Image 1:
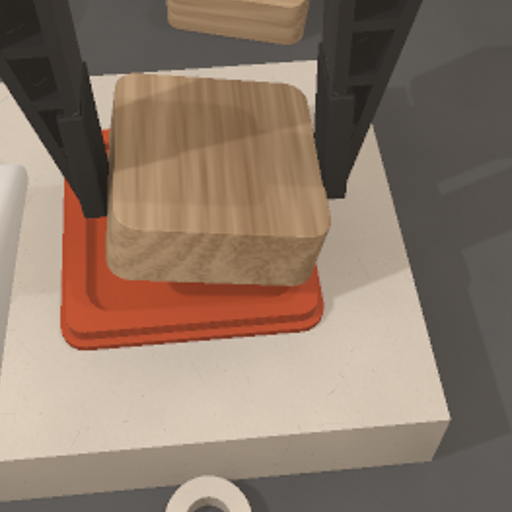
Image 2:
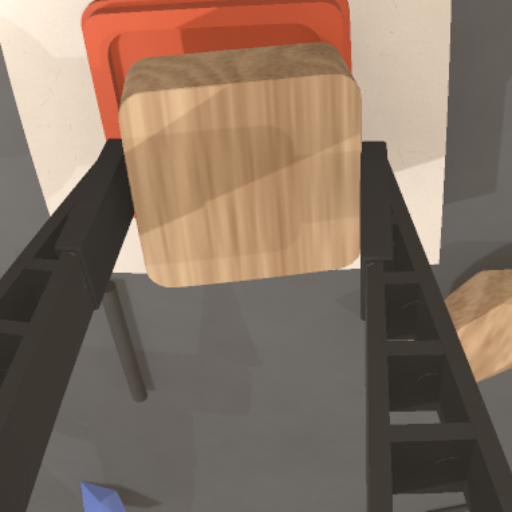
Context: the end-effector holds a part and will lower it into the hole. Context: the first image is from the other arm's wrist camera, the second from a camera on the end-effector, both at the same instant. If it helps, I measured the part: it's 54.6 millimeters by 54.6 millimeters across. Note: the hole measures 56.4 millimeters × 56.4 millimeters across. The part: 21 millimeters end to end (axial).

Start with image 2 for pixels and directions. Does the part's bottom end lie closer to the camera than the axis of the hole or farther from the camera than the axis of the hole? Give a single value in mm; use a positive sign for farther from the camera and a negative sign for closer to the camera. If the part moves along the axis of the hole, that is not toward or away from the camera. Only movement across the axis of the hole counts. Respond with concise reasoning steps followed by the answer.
Image 2: leading end at x=241, y=147, hole at x=221, y=122
Image 1: leading end at x=205, y=199, hole at x=185, y=214
Let g be the gap along the axis, d the offset away from image 2's camera, and s the offset to the right in image 2
s ≈ 6.2 mm
In image 2 it looks 5.3 mm out along the axis: 0.54 g + 0.84 d - 0.02 s = 5.3
In image 1 it looks 3.7 mm out along the axis: 0.55 g - 0.81 d - 0.21 s = 3.7
Solving: g = 9.6 mm, d = 0.3 mm
Answer: 0.3

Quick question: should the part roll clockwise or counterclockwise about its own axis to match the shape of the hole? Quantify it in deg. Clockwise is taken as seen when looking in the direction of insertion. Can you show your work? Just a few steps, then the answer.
Across its leading end, its midline runs from x=136, y=157 to x=344, y=136
Matched to the hole, that would run from x=137, y=159 to x=344, y=133
So it's rolled about 2° clockwise
Answer: 2 degrees counterclockwise

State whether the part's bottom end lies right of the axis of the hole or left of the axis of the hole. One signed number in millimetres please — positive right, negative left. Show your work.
Leading end at x=241, y=147, hole at x=221, y=122
Gap along the axis ≈ 9.6 mm
Pushed straight in, it lands at x=244, y=127
Its miss has a component of 23.0 px right
Scale that way ≈ 3.7 px/mm
Offset = 23.0 / 3.7 = 6.2 mm
Answer: 6.2

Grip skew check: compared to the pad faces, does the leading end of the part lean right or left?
Left

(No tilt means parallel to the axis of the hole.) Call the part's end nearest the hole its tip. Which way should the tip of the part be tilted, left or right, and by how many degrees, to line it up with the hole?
Right, 8 degrees

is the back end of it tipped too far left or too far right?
right

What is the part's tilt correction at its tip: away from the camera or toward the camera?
The tip needs 7° toward the camera.

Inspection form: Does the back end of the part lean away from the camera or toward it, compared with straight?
The back end leans 7° toward the camera.
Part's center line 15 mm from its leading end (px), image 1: x=214, y=164
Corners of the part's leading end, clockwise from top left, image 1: x=109, y=122, x=288, y=133, x=315, y=287, x=105, y=279
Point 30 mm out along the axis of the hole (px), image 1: x=181, y=151
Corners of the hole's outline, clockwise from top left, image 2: x=102, y=33, x=321, y=21, x=330, y=200, x=140, y=206
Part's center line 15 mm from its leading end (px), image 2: x=245, y=176
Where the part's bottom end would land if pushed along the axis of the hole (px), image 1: x=206, y=218

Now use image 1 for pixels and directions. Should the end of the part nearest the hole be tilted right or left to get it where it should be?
right

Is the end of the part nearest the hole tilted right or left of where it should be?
left
